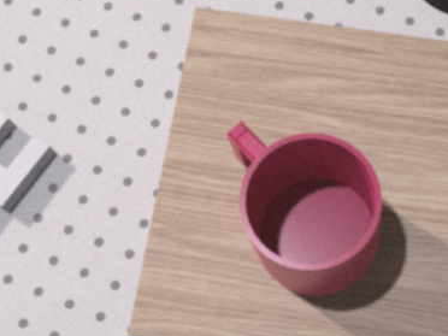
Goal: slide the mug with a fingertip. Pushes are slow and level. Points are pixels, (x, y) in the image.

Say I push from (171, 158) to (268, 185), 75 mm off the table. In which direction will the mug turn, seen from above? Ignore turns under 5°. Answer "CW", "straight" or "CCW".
straight

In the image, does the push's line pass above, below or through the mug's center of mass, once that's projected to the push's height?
Through it
